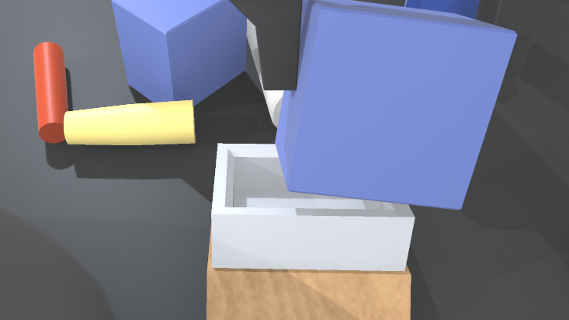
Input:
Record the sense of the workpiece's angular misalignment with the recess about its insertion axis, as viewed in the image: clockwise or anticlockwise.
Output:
anticlockwise
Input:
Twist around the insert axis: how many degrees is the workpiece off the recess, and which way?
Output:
2°, counterclockwise
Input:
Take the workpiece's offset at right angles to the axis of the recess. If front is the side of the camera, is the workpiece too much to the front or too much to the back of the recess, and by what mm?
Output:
Too much to the front, 14.1 mm.
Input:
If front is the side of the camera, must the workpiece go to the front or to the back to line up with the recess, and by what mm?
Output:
To the back, 14.1 mm.
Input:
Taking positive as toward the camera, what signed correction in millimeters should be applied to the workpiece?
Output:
-14.1 mm
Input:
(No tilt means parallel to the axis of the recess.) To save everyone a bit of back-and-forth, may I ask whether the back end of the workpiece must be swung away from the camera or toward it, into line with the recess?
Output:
Toward
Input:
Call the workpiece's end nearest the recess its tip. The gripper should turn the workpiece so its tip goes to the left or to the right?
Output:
So the tip goes to the right.
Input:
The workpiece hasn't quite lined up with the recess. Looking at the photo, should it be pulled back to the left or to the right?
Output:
It should be pulled back to the left.
